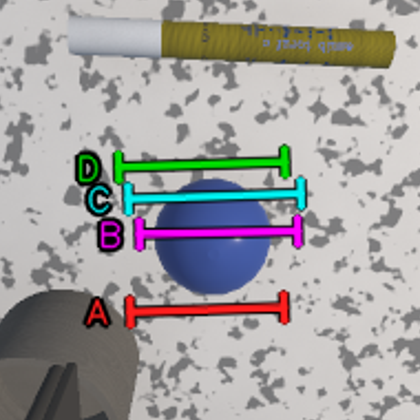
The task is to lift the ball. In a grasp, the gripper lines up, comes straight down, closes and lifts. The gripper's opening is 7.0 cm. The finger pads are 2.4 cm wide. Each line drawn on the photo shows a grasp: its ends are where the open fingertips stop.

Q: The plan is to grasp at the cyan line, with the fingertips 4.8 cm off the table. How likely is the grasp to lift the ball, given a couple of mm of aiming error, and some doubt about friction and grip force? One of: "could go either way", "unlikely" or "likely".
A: unlikely
